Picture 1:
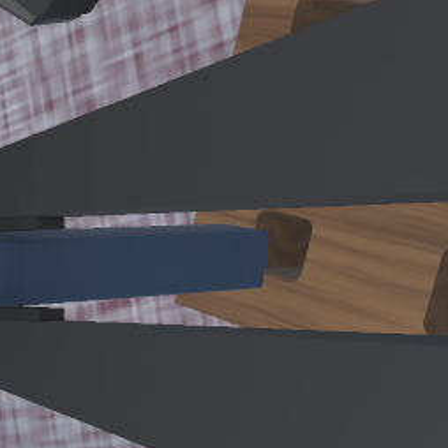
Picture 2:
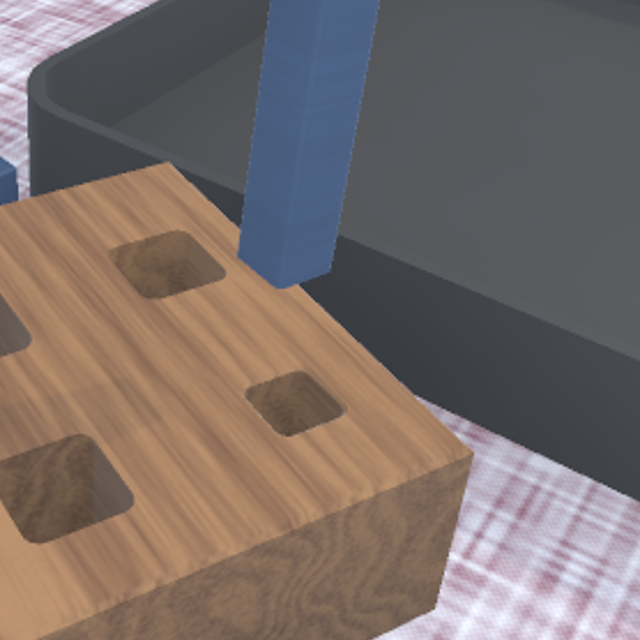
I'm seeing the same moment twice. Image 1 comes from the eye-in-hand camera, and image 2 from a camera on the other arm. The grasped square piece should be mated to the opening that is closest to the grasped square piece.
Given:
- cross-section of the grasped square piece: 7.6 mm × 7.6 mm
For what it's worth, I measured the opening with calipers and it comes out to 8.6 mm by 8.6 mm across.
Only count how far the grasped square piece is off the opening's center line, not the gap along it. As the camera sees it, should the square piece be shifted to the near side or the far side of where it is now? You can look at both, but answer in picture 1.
the far side
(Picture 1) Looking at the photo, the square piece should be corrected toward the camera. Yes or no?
No
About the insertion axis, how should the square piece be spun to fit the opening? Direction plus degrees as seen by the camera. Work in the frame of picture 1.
CW 6°
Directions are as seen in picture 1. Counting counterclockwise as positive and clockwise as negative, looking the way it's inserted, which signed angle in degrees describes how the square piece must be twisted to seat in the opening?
-6°
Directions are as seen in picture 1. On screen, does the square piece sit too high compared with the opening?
No
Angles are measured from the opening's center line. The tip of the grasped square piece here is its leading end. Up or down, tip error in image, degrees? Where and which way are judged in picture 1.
Up 2°
